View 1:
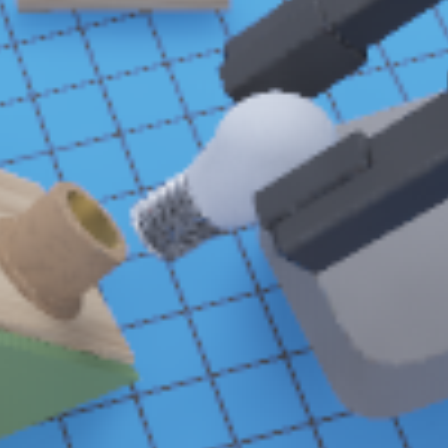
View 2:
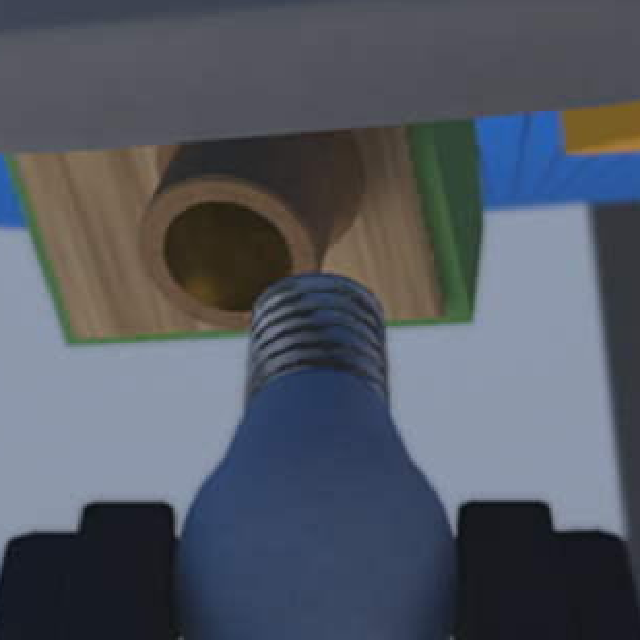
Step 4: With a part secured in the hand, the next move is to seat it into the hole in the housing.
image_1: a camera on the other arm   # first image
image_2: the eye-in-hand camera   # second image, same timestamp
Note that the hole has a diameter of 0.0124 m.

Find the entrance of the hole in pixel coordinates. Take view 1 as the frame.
(93,219)

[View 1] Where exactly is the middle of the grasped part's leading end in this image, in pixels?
(153,232)

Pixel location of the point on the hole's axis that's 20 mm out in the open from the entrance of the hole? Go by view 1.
(181,145)

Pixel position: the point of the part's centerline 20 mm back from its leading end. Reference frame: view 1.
(251,171)

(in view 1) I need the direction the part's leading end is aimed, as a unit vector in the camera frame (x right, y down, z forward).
[-0.73, 0.46, 0.51]

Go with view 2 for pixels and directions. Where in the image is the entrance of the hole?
(227,257)

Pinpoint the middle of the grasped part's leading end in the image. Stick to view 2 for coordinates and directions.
(317,323)

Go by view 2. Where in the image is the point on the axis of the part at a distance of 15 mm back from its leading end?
(316,462)

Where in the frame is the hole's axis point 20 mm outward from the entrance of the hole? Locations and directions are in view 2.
(166,415)

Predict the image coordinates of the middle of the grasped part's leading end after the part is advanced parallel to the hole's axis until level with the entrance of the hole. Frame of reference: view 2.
(334,260)

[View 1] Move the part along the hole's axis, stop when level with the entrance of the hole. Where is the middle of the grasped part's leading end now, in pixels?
(115,264)

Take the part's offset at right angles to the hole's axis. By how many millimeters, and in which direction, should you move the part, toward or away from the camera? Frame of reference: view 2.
3.7 mm away from the camera

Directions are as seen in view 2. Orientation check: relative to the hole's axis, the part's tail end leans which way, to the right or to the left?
Right

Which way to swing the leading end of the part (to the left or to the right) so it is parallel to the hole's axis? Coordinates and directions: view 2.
Right

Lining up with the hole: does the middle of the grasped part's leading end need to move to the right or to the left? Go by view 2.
Left
